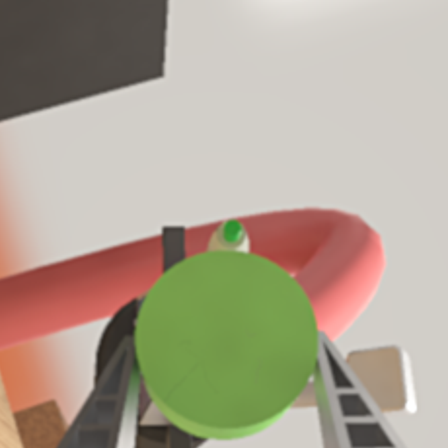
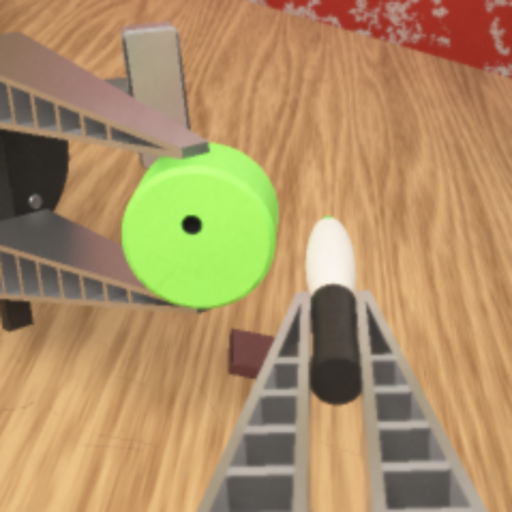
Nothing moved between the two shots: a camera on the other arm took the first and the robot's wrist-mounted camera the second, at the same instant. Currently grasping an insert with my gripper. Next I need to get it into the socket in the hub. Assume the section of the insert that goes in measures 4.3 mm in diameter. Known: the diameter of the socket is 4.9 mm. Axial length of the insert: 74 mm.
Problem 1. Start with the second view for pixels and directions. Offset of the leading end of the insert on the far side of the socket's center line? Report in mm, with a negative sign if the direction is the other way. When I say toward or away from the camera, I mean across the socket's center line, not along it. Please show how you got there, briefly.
The second view: leading end at [328, 224], socket at [191, 224]
The first view: leading end at [232, 227], socket at [242, 362]
Let g be the gap along the axis, d the offset away from the second view's camera, and s the offset to the right in the second view
s ≈ 32.7 mm
In the second view it looks -11.2 mm out along the axis: 0.37 g + 0.91 d - 0.17 s = -11.2
In the first view it looks -12.2 mm across the axis (right is positive): -0.85 d - 0.53 s = -12.2
Solving: g = -0.4 mm, d = -6.0 mm
So: -6.0
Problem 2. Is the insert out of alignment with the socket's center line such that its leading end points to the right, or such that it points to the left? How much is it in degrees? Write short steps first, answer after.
Leading end at [328, 224]
50 mm back along its center line: [333, 317]
If it were straight, that would be at [330, 314]
The difference has a component of 4.1 px to the right
At about 5.08 px/mm, that's 4.1 / 5.08 = 0.8 mm
Its tail end leans asin(0.8 / 50) = 1° that way, so its leading end points to the left
So: Left, 1°
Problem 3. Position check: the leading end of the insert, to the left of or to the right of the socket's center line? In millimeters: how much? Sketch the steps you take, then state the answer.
Leading end at [328, 224], socket at [191, 224]
Gap along the axis ≈ 0.2 mm
Pushed straight in, it lands at [328, 223]
Its miss has a component of 134.4 px to the right
Scale that way ≈ 4.1 px/mm
Offset = 134.4 / 4.1 = 32.8 mm
So: Right, 32.8 mm
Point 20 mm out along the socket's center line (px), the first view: [237, 378]
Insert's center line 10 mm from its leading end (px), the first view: [230, 240]
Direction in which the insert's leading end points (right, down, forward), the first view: [0.05, -0.23, -0.97]
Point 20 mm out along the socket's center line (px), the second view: [180, 256]
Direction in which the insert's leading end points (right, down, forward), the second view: [-0.02, -0.42, 0.91]
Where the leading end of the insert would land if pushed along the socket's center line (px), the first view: [232, 226]
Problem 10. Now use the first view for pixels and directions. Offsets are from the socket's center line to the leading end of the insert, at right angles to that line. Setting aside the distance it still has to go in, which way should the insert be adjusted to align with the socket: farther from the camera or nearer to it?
Nearer
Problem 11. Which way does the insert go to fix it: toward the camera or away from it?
Toward the camera, 32.1 mm.
